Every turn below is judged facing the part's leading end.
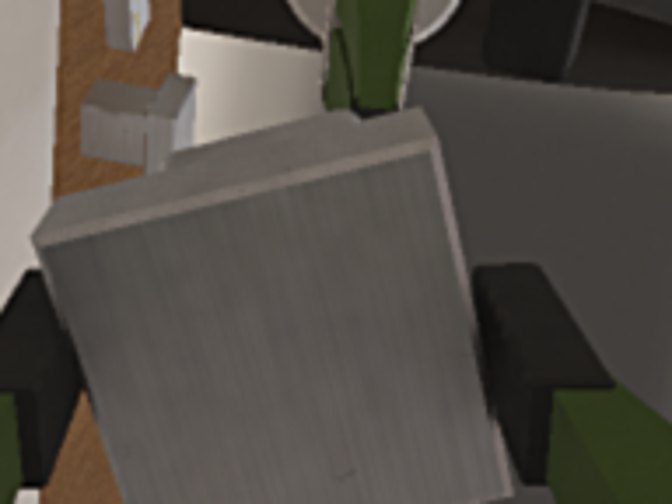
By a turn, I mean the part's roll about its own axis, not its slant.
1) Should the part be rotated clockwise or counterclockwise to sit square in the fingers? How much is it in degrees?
counterclockwise, 13.9°
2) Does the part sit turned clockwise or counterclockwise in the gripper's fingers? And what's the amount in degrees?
clockwise, 13.9°
